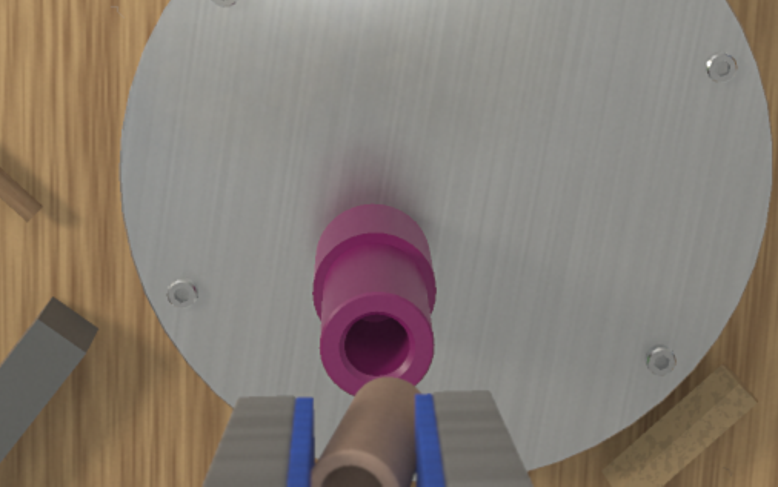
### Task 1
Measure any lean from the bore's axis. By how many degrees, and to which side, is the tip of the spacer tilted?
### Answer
11° to the right
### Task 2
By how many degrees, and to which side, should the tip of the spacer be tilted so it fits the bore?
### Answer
11° to the left
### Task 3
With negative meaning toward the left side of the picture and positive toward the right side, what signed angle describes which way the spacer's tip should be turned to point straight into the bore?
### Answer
-11°
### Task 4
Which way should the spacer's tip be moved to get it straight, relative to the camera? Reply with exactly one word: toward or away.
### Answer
toward
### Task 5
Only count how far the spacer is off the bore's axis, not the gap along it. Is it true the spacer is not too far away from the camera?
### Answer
Yes
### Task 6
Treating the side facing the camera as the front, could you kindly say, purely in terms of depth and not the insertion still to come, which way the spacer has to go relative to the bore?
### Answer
Toward the back
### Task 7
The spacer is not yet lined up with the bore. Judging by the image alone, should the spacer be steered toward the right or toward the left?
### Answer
Toward the left
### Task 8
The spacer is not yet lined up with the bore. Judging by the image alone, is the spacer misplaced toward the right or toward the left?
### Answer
Toward the right
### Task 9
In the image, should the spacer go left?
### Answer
Yes
